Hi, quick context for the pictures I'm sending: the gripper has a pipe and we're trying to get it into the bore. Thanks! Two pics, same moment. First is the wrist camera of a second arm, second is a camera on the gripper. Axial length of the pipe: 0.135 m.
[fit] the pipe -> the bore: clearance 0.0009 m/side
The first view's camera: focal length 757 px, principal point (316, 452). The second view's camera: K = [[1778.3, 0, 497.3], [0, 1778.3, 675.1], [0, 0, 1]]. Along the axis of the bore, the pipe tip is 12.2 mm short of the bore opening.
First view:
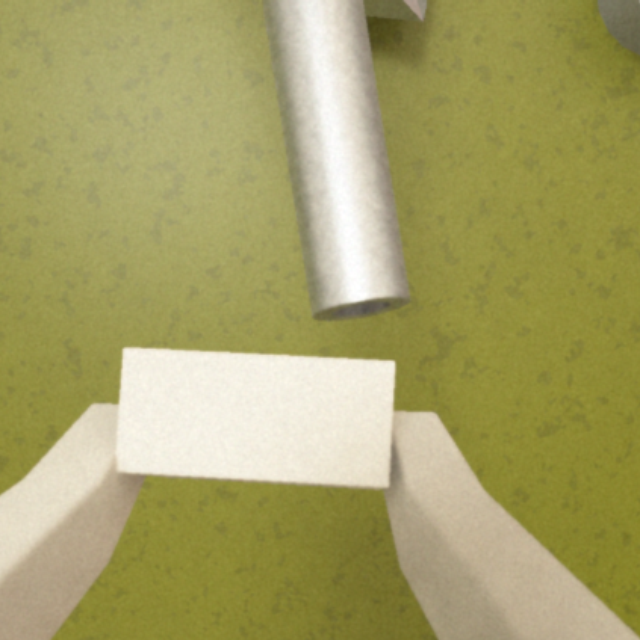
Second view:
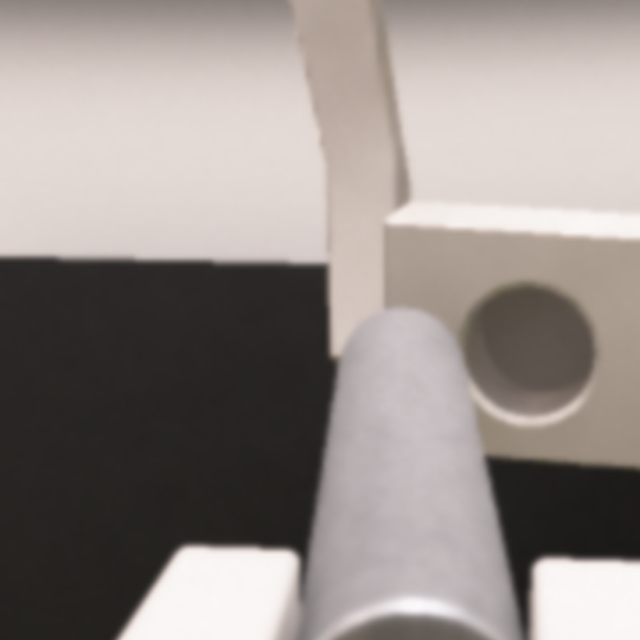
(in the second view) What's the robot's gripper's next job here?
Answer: Swing the pipe's tail end 12° to the left and 3° toward the bottom of the picture, pivoting on its tip. Move the pipe 16.1 mm to the right. Then slide it straight in.
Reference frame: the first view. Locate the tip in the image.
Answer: (361, 309)
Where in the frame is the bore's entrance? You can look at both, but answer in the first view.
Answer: (265, 372)
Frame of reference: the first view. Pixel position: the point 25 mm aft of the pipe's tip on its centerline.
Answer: (338, 169)
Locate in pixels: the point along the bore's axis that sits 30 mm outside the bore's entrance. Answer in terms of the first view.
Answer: (276, 205)
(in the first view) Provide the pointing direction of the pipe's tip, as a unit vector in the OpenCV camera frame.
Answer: [0.16, 0.99, 0.00]
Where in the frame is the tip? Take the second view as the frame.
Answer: (401, 370)
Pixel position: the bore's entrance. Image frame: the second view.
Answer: (528, 354)
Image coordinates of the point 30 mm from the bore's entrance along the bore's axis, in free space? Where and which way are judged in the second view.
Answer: (495, 406)
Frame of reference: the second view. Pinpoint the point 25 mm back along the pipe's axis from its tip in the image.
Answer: (402, 406)
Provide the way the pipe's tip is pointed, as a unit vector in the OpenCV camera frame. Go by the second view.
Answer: [-0.06, -0.34, 0.94]
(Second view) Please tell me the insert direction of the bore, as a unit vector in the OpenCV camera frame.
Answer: [0.16, -0.39, 0.91]
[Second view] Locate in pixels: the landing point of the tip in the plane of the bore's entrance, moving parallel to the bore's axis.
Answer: (419, 351)
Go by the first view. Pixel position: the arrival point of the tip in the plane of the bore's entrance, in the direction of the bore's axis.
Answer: (357, 378)
